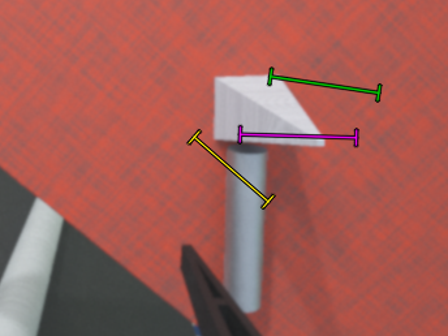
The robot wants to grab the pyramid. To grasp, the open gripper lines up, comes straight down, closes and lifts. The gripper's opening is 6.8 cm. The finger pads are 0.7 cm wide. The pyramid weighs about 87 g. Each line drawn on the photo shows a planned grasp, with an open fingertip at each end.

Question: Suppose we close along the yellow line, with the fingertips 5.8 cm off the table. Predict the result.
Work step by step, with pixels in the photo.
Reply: Open fingertips: [194, 137] and [268, 201]
Way in: clear.
Between the pads: nothing. They close 2.2 cm to the side of it.
Answer: The fingers miss it, and close on air.
